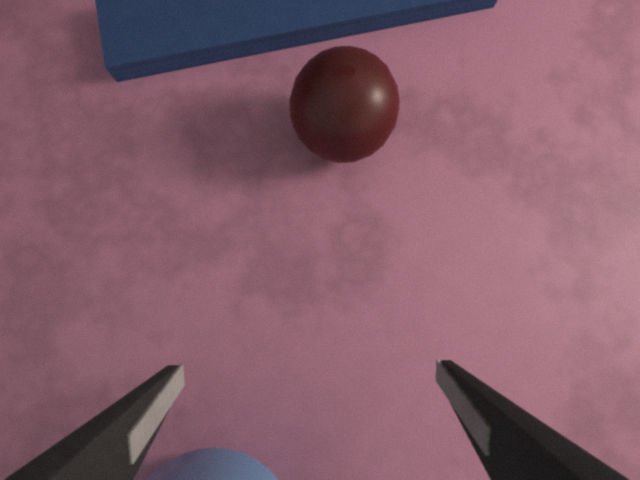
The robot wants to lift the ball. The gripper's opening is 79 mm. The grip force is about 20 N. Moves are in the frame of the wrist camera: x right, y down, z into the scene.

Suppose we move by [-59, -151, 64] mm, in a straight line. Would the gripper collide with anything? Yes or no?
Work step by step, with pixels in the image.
Path of the gripper's tip: [311, 372] to [194, 17]
Height above the table: 59 mm to 28 mm
After 100 mm, a finger hits the ball at [334, 123].
Answer: Yes
